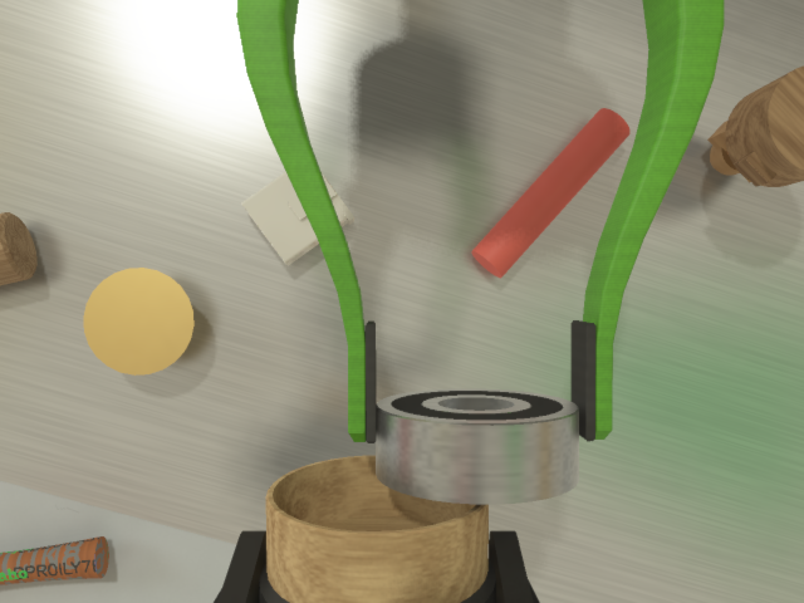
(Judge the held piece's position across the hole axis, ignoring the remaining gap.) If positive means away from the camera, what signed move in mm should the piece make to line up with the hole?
-4.0 mm
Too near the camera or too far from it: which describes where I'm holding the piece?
Too far from it.
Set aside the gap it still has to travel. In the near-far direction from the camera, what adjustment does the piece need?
Move it nearer the camera.
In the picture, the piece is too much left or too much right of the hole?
Too much right
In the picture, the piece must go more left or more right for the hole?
More left
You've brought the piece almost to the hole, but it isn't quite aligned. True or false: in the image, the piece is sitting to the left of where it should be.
False
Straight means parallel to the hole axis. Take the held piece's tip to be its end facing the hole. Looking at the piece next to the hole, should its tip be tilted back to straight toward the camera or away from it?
Its tip should be tilted back away from the camera.
